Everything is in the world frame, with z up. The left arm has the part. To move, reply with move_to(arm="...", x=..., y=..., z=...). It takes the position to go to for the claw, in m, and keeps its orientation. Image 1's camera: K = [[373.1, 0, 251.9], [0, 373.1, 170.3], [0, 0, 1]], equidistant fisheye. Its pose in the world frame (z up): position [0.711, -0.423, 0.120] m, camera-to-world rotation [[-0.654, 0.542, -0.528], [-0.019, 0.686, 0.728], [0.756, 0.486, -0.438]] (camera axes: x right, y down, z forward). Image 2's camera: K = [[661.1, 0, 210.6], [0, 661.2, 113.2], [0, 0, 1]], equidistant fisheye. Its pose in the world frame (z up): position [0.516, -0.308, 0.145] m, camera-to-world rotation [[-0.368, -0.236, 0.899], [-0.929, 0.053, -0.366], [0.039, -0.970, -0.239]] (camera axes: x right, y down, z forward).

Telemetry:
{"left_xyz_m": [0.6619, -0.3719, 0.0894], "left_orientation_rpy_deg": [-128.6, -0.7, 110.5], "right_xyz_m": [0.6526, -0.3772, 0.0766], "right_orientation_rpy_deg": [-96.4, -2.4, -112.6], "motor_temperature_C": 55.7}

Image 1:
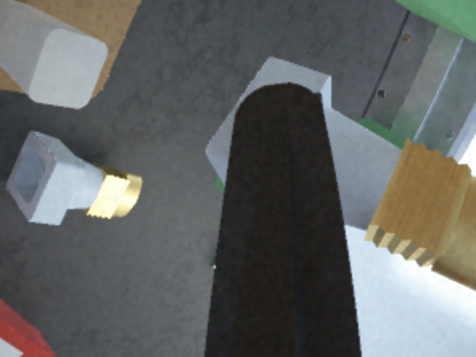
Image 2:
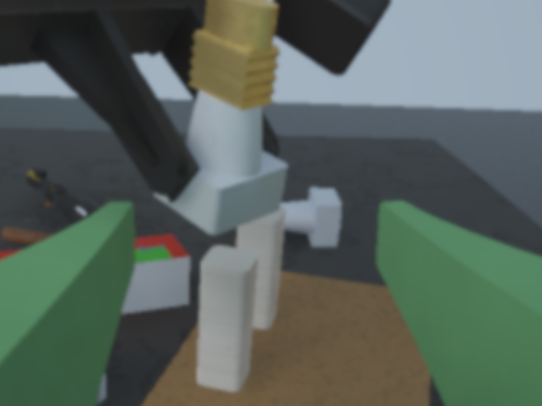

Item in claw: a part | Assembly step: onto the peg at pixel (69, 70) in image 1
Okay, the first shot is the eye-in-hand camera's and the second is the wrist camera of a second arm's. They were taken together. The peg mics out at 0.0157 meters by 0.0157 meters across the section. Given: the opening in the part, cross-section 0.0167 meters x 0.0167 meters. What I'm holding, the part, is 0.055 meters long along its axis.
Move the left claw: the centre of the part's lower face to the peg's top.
move_to(arm="left", x=0.6851, y=-0.3872, z=0.0596)
